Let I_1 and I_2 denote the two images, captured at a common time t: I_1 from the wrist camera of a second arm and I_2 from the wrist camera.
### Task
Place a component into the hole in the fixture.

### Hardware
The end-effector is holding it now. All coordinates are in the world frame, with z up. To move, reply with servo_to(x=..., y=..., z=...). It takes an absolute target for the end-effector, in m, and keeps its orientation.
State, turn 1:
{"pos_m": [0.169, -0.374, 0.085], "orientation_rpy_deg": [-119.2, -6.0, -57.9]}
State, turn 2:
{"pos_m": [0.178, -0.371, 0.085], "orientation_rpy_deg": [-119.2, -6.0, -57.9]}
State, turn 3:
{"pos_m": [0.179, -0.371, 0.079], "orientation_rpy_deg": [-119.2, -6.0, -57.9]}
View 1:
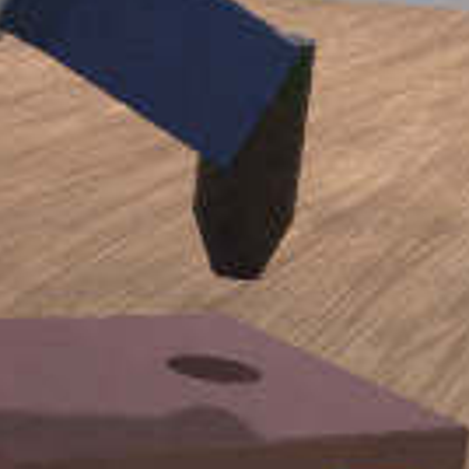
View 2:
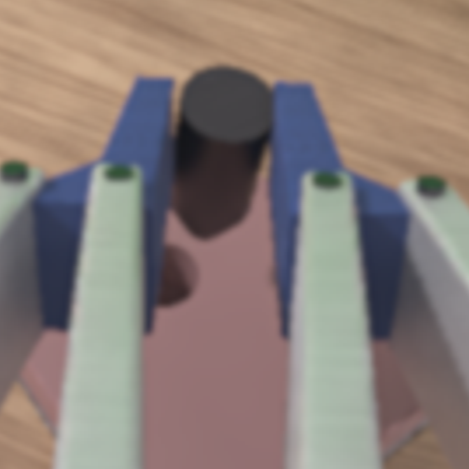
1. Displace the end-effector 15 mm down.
servo_to(x=0.179, y=-0.371, z=0.064)

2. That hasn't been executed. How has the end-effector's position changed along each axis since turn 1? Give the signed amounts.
[0.010, 0.003, -0.006]
